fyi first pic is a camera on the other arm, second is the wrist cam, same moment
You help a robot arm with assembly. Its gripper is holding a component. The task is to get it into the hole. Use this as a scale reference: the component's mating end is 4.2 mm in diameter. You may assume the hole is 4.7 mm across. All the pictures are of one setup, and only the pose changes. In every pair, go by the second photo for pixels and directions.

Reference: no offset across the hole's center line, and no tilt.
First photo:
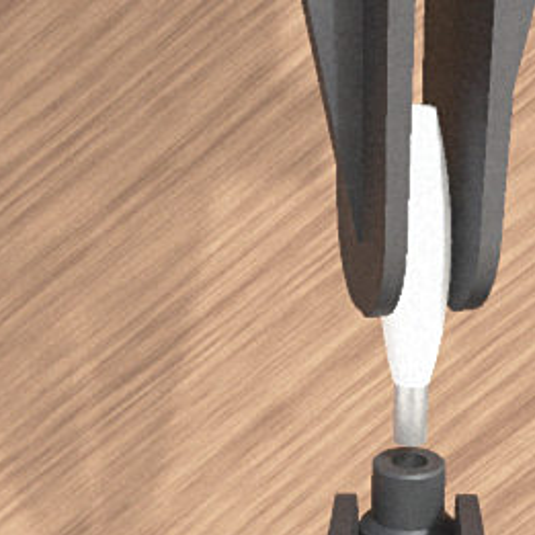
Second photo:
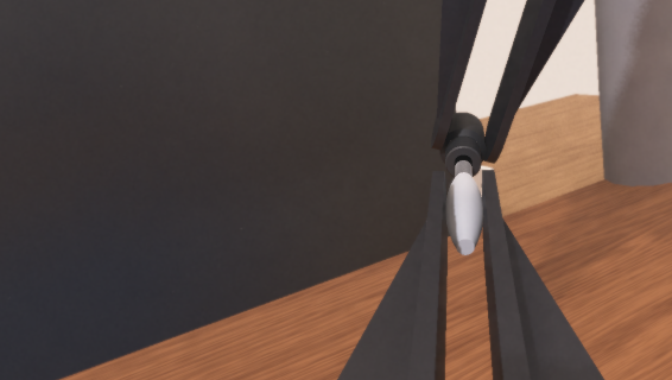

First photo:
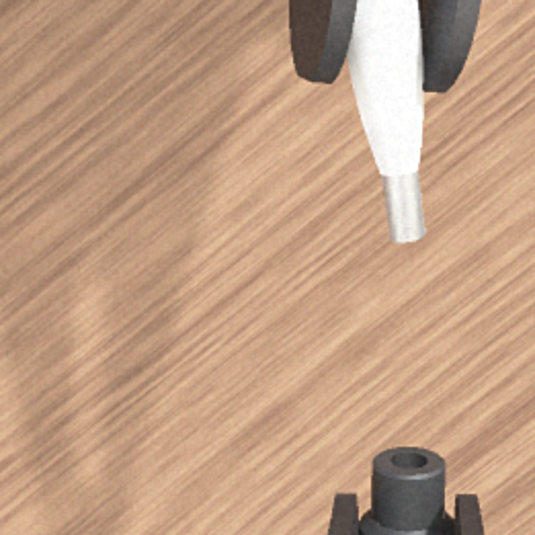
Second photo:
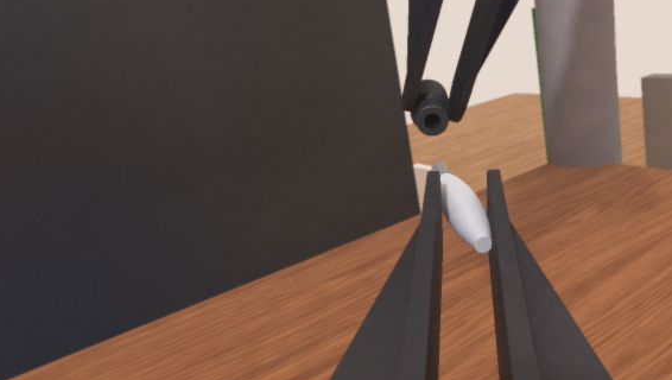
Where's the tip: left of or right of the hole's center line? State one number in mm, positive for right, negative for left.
-0.6
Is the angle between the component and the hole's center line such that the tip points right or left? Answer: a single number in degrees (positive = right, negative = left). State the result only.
-9
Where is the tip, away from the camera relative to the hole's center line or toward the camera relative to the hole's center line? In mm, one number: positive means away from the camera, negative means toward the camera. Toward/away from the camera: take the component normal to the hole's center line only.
+3.4

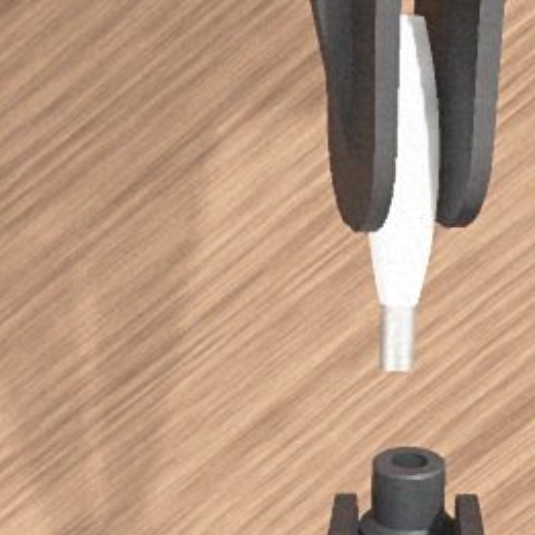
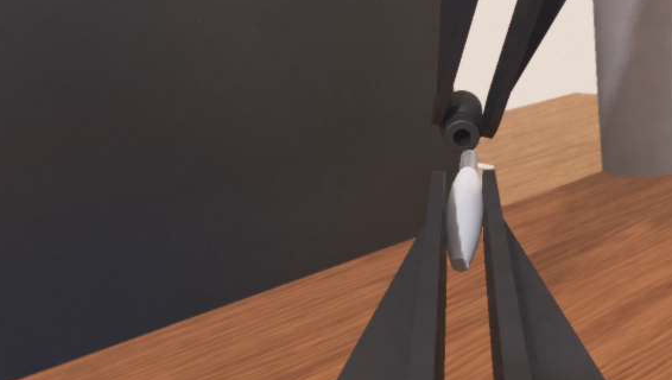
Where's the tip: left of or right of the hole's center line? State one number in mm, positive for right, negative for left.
+1.7
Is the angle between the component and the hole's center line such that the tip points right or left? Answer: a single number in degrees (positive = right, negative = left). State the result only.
+4
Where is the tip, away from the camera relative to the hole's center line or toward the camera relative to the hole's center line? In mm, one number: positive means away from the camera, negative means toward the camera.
+0.6
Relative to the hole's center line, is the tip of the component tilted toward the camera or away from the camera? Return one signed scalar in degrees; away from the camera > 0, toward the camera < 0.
-11

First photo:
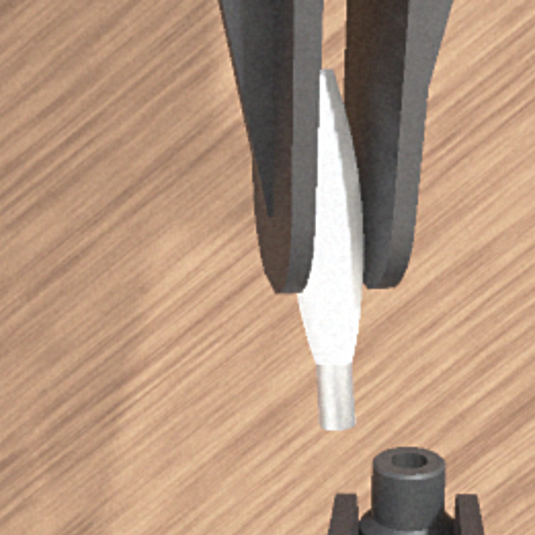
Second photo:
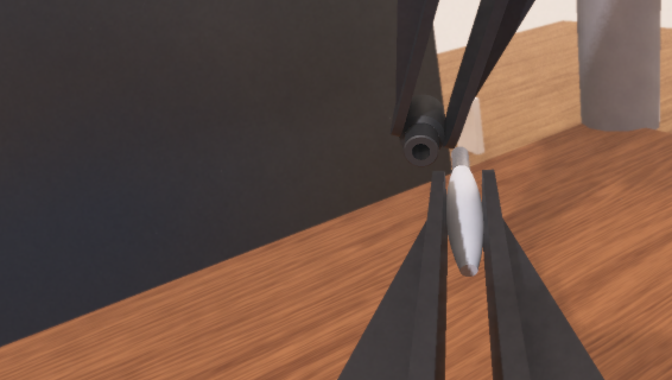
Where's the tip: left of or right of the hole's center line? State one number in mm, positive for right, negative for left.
+9.6
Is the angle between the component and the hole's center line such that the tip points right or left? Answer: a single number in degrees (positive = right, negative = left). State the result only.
-1
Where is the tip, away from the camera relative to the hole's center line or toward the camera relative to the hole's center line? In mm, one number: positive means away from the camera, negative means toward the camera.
-3.4
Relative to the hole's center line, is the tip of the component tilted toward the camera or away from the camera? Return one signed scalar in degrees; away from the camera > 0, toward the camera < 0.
-8

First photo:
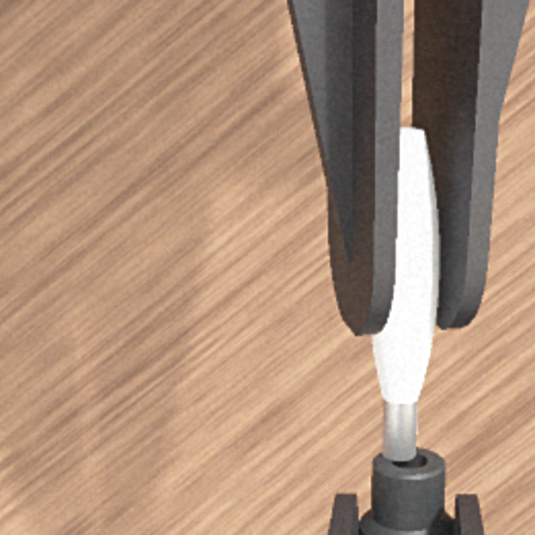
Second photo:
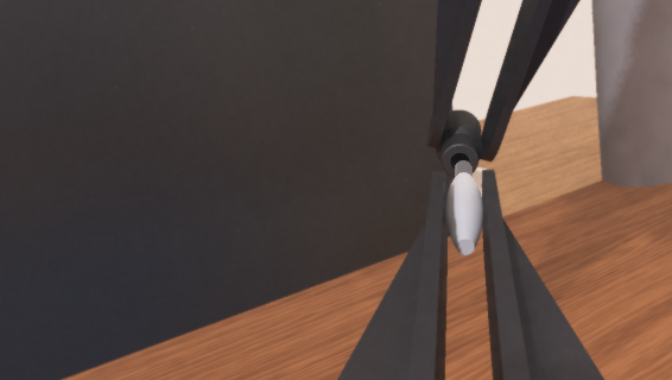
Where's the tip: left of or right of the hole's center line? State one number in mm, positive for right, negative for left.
+0.8
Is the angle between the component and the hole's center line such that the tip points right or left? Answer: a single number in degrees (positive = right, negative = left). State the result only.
0
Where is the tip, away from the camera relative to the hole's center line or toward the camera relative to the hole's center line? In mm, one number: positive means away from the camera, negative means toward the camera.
+1.6
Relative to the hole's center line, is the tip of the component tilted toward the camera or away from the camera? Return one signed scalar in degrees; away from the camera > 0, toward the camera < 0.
0

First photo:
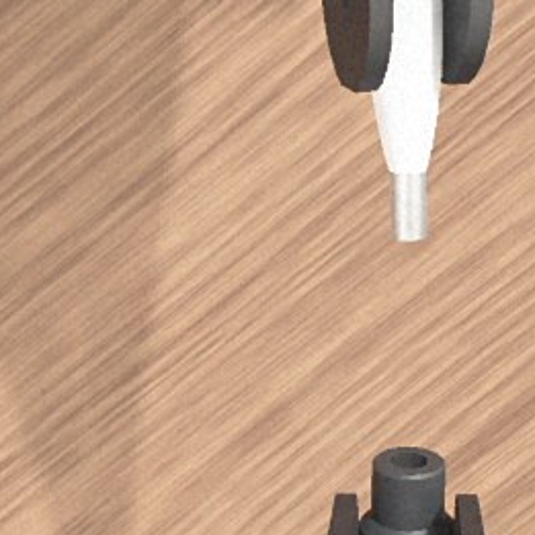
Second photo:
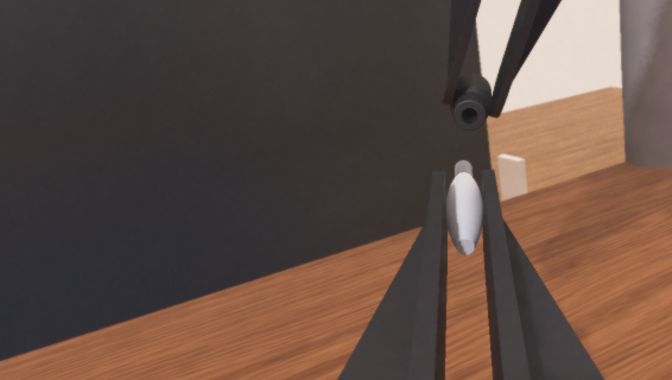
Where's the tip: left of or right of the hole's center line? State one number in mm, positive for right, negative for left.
-0.1
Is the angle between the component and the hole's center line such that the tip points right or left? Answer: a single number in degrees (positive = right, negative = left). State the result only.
-3
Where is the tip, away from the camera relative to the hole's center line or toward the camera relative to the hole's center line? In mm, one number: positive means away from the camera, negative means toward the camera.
+4.3
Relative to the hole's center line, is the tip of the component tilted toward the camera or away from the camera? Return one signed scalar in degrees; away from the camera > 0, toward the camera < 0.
+1
